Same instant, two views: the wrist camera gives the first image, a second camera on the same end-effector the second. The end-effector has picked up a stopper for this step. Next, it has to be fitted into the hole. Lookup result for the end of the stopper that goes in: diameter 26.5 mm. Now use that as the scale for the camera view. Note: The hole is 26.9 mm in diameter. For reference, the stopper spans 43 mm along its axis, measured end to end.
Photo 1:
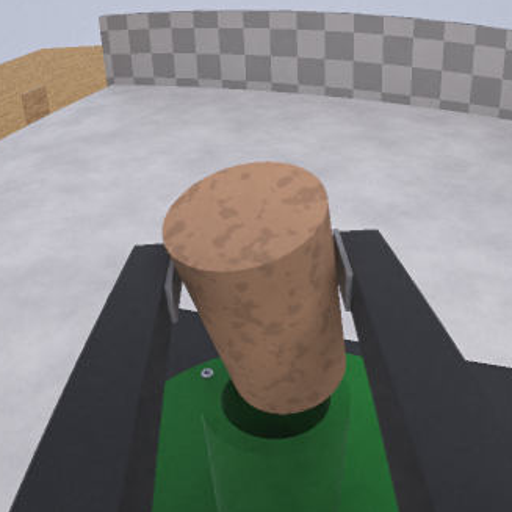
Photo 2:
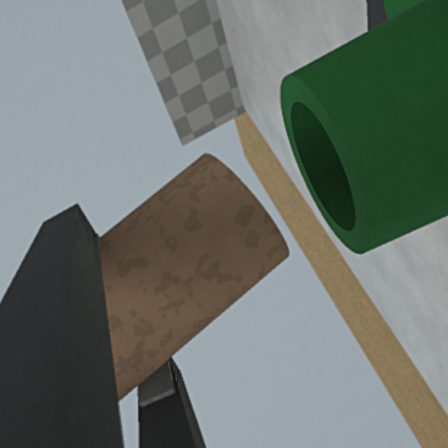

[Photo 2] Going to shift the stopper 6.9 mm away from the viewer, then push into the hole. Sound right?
Not yet. Swing the stopper's tail end 13.8 degrees toward the top of the picture and 5.2 degrees away from the viewer, pivoting on its tip. Then make that move, and guide it straight in.
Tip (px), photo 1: [289, 364]
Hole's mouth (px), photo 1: [275, 397]
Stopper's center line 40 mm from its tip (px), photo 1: [247, 225]
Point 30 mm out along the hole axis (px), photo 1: [272, 298]
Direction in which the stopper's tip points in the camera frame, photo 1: [0.22, 0.69, 0.69]
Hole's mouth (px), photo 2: [321, 168]
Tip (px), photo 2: [245, 206]
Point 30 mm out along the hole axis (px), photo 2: [180, 238]
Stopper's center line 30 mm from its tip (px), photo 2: [123, 307]
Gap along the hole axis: 16.4 mm
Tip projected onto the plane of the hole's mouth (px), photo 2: [330, 164]
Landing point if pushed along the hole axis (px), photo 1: [289, 415]
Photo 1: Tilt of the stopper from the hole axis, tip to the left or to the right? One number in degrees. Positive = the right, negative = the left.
9.8
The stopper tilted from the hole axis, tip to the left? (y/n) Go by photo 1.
No
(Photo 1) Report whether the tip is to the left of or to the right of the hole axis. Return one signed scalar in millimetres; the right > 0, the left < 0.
3.2
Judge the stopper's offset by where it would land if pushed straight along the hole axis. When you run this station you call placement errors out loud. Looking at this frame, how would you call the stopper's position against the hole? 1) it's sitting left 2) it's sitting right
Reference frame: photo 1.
2
